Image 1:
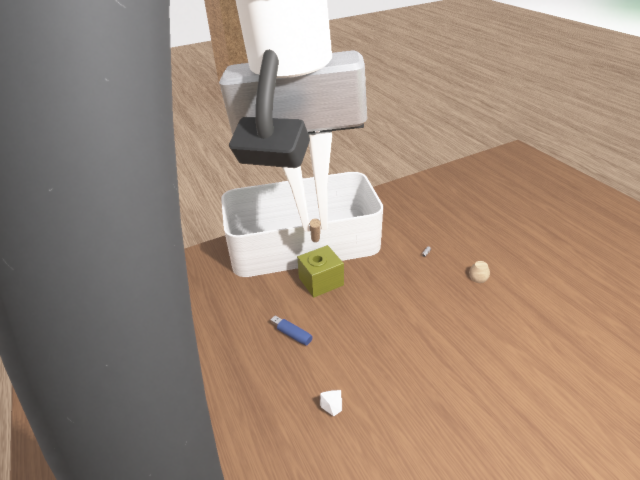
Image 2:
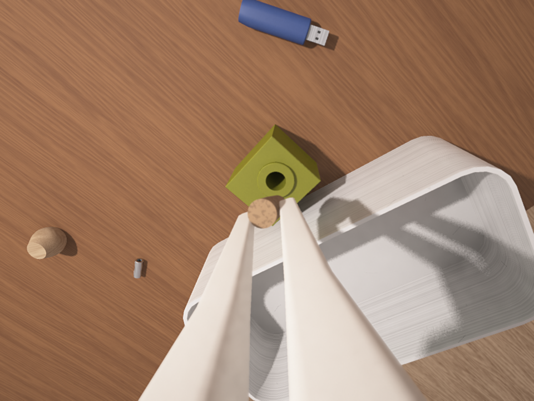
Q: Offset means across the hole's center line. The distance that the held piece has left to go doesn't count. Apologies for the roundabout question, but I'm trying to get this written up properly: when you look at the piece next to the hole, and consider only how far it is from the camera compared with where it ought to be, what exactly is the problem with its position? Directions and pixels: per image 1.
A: It's too far from the camera
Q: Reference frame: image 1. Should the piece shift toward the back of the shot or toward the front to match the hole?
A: Toward the front
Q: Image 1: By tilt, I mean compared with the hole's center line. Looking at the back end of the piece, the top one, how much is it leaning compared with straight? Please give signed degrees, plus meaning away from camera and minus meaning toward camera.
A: -20°
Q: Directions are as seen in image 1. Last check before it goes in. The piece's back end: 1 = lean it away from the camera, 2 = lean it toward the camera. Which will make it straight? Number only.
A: 1
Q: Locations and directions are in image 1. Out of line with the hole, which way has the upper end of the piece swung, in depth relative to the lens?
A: Toward the lens
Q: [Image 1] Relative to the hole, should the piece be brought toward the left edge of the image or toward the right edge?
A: It should be brought toward the right edge.
